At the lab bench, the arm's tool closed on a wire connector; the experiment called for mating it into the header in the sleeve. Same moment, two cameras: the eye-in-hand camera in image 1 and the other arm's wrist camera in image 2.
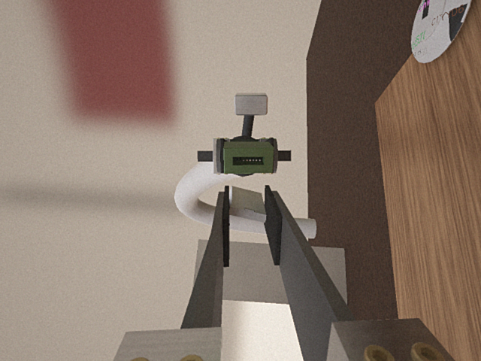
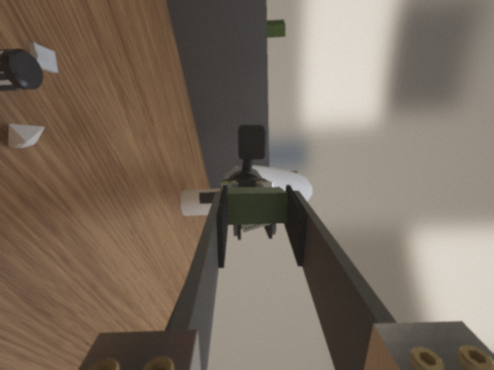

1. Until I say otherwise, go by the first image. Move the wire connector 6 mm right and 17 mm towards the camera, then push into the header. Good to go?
No. Tilt the wire connector's tail end 2° right and 10° towards the camera, pivoting on its leading end. Twist it 16° counterclockwise, as seen from its tail end. Then make that move, and slide it straight in.
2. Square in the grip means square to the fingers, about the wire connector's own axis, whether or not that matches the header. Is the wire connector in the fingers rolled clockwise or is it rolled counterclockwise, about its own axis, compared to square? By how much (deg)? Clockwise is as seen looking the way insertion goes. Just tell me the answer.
clockwise, 16°
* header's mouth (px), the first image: (248, 161)
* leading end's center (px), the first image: (245, 192)
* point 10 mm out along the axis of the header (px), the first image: (249, 164)
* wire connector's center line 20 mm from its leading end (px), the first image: (247, 210)
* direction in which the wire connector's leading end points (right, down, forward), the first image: [-0.06, -0.46, 0.89]
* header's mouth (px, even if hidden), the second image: (254, 200)
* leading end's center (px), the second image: (256, 225)
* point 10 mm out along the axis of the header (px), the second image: (252, 197)
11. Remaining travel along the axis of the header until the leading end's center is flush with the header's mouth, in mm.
Unclear at this size: roughly 0 to 15 mm. A closer look would help.
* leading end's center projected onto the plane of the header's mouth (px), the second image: (257, 228)
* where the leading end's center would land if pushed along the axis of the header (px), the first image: (245, 188)
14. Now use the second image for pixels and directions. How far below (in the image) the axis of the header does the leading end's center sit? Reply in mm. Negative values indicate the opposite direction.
+18
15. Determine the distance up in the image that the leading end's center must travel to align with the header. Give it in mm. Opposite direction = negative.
+18
